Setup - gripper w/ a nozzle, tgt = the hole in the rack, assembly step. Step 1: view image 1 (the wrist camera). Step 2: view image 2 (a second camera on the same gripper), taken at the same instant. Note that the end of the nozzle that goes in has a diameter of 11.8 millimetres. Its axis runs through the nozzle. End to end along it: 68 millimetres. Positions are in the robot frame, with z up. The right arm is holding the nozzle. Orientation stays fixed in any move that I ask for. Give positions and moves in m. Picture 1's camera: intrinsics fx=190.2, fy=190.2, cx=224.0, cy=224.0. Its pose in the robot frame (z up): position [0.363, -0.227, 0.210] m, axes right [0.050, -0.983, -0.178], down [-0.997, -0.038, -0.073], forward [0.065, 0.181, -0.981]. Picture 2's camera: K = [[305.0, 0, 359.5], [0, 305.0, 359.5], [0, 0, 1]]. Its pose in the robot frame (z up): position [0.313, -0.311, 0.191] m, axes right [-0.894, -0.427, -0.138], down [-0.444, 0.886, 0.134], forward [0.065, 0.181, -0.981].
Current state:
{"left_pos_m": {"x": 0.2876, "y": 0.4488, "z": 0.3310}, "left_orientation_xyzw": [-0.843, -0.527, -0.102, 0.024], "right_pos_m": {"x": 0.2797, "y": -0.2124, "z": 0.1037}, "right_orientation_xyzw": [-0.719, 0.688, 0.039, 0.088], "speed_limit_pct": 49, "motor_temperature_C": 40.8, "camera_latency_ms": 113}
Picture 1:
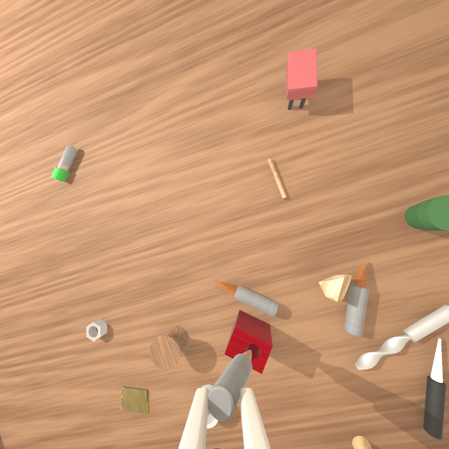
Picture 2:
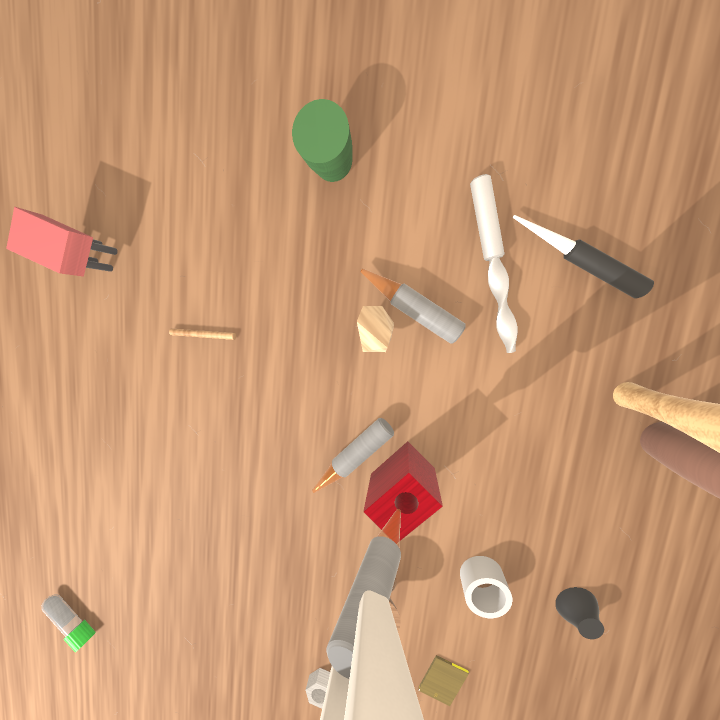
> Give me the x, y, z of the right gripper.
{"x": 0.2797, "y": -0.2124, "z": 0.1037}
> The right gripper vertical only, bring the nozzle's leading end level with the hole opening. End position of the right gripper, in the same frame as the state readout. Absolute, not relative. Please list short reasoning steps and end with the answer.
Now at {"x": 0.2797, "y": -0.2124, "z": 0.1037}
Move by {"x": 0.0000, "y": 0.0000, "z": -0.0060}
x: 0.2797 + 0.0000 = 0.2797
y: -0.2124 + 0.0000 = -0.2124
z: 0.1037 - 0.0060 = 0.0977
Answer: {"x": 0.2797, "y": -0.2124, "z": 0.0977}
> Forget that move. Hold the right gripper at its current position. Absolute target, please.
{"x": 0.2797, "y": -0.2124, "z": 0.1037}
